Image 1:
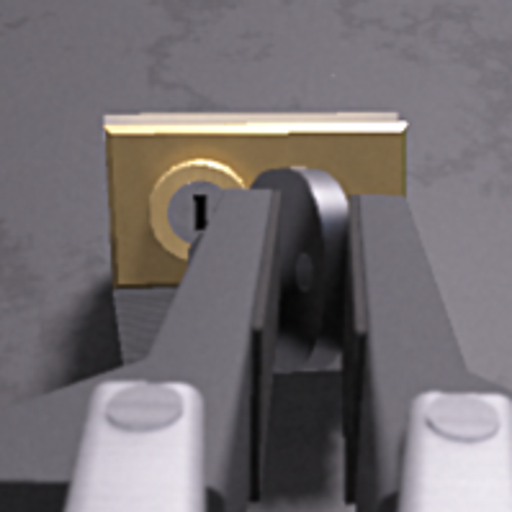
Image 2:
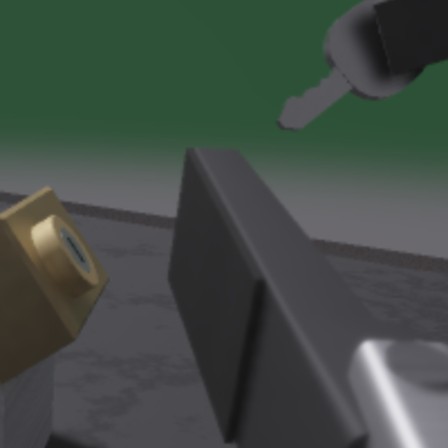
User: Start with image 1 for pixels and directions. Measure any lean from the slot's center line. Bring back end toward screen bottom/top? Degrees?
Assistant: Toward screen bottom, 4.7°
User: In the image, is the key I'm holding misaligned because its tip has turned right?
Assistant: No
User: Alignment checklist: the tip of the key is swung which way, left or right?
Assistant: left
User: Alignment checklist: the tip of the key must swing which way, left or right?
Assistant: right
